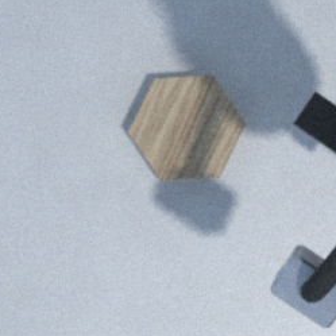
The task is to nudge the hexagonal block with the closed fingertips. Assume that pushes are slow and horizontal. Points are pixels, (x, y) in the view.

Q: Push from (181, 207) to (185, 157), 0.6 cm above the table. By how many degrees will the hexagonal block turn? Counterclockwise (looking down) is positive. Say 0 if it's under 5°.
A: 0
